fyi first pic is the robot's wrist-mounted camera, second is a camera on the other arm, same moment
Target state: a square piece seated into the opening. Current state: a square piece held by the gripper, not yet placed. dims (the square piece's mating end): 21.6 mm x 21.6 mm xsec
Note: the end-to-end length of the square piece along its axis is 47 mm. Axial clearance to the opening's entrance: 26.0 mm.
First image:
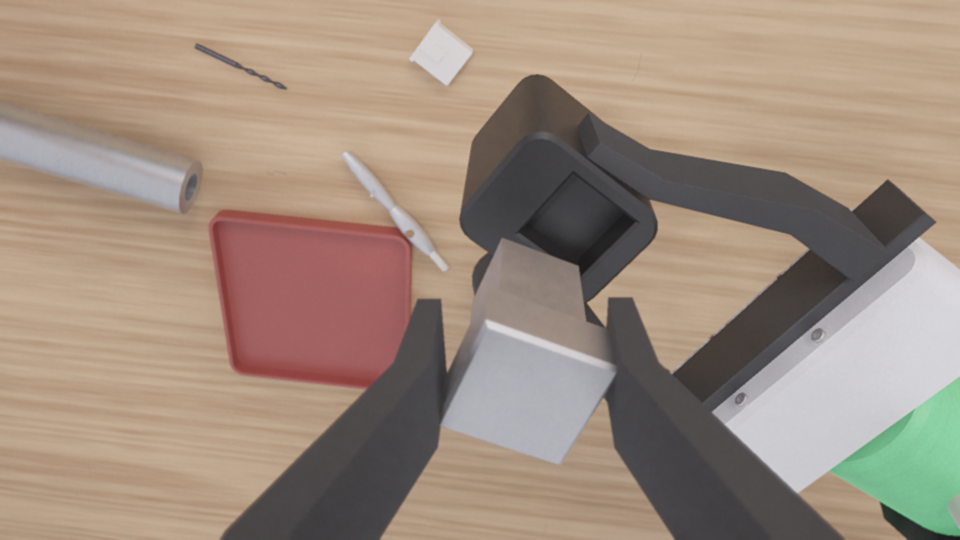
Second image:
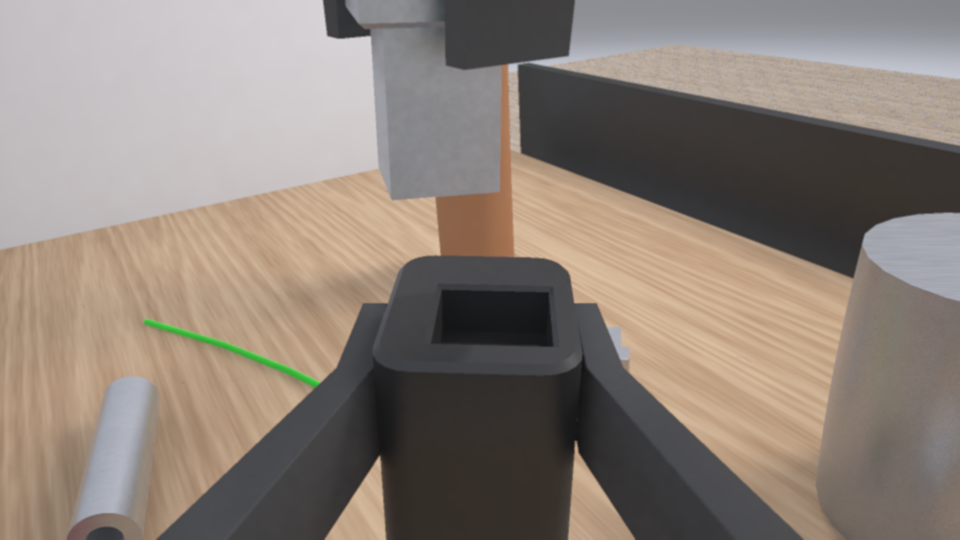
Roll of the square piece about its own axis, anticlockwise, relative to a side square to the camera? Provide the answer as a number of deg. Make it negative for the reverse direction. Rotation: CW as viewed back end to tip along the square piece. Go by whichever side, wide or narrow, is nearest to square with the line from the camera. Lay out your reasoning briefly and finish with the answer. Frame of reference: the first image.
Across its tip, its midline runs from (486, 271) to (561, 298)
Square to the camera, that would run from (483, 285) to (564, 284)
So it's rolled about 24° clockwise
Answer: -24

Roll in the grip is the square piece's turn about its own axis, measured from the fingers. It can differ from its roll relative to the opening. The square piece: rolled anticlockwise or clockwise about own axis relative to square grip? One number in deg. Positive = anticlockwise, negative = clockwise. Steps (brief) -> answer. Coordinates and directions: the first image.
Across its tip, its midline runs from (486, 271) to (561, 298)
Square in the fingers, that would run from (483, 285) to (564, 284)
So it's rolled about 24° clockwise
Answer: -24

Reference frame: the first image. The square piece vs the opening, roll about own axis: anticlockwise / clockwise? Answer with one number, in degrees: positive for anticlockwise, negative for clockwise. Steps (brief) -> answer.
Across its tip, its midline runs from (486, 271) to (561, 298)
Matched to the opening, that would run from (492, 262) to (554, 306)
So it's rolled about 16° anticlockwise
Answer: 16

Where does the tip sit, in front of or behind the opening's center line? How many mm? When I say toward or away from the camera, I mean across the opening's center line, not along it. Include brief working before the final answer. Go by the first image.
The first image: tip at (524, 284), opening at (577, 228)
The second image: tip at (436, 179), opening at (493, 312)
Let g be the gap along the axis, d the offset away from the first image's camera, and s the offset to the right in the first image
s ≈ -15.9 mm
In the first image it looks 12.5 mm out along the axis: 0.46 g + 0.88 d + 0.07 s = 12.5
In the second image it looks 27.7 mm out along the axis: 0.88 g - 0.33 d - 0.35 s = 27.7
Solving: g = 25.9 mm, d = 1.9 mm
Answer: Behind, 1.9 mm
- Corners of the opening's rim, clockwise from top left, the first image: (573, 175), (636, 223), (580, 278), (518, 234)
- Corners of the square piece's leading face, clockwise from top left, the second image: (378, 167), (474, 160), (499, 191), (391, 200)
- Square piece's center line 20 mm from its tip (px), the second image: (433, 81)
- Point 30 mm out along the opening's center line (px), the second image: (495, 176)
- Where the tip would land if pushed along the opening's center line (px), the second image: (438, 289)
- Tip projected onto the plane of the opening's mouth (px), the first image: (523, 239)

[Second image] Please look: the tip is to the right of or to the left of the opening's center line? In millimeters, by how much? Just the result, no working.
Left, 11.9 mm
